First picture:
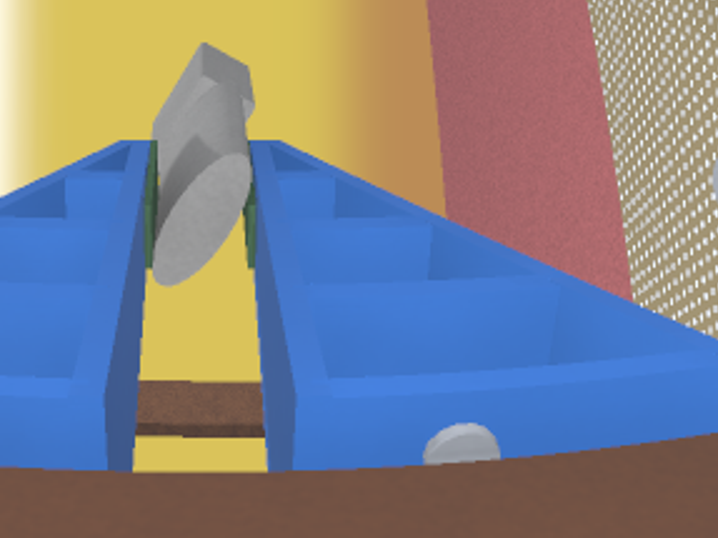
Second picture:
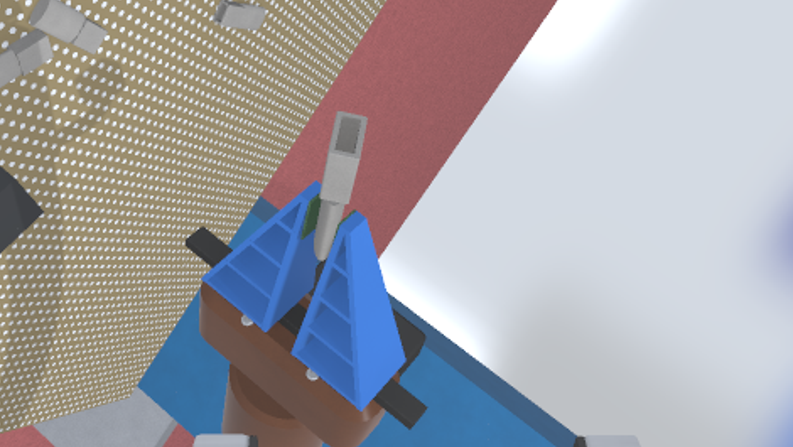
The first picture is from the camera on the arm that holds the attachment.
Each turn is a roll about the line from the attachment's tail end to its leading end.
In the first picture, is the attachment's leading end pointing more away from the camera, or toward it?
away

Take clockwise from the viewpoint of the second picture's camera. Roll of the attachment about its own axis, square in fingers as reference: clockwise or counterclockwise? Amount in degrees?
30 deg counterclockwise

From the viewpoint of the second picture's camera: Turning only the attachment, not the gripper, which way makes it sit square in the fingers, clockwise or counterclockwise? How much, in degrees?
30 deg clockwise

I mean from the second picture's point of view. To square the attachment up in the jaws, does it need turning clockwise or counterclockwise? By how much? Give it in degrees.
30 deg clockwise
